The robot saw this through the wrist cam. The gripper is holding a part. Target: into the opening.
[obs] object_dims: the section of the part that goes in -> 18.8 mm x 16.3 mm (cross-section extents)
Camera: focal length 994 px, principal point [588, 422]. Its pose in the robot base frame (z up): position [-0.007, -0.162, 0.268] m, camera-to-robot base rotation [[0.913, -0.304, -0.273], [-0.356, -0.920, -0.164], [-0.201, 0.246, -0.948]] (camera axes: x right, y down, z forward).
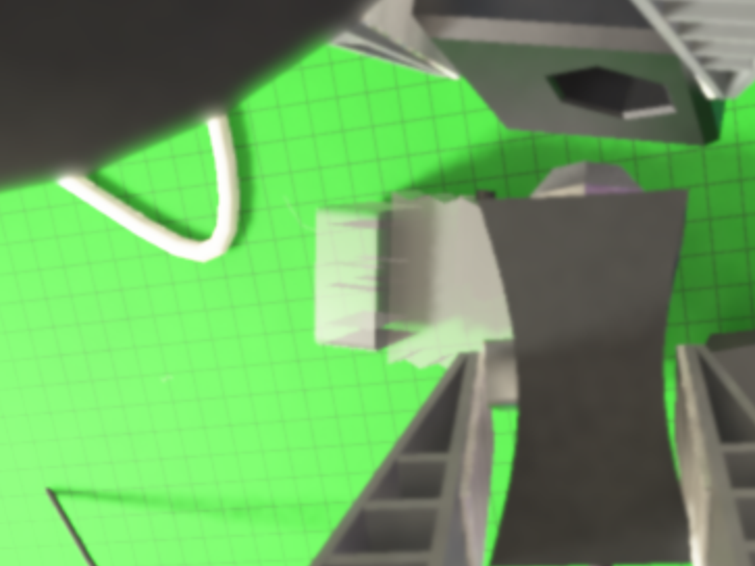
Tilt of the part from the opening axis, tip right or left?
Left
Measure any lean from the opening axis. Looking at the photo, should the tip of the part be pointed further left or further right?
It should be pointed further right.
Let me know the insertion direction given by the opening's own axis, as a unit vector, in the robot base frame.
[0.44, 0.85, -0.30]
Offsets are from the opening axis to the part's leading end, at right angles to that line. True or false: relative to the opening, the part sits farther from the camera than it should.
False
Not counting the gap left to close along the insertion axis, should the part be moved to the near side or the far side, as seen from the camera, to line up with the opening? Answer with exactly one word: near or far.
far
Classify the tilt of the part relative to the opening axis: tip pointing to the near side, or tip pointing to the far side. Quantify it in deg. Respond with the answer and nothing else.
Far side, 2.3 deg
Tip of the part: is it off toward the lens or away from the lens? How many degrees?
Away from the lens, 2.3°
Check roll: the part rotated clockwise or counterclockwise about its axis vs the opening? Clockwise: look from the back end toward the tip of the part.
Clockwise
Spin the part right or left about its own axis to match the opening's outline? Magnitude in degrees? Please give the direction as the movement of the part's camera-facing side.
Left, 8.2 deg
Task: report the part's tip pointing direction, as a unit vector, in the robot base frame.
[0.26, 0.92, -0.29]
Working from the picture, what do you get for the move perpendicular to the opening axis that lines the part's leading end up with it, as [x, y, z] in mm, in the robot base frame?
[-0.5, -1.7, -5.7]
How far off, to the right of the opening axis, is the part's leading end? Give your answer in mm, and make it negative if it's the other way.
-1.6
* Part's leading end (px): [588, 172]
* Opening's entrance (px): [611, 94]
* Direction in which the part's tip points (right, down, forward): [-0.03, -1.00, 0.06]
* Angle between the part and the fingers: 52.9 deg
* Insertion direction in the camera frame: [0.15, -0.99, 0.02]
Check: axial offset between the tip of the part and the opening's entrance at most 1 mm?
No
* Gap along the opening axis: 14.2 mm
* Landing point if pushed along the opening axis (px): [603, 79]
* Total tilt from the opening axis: 10.9 deg
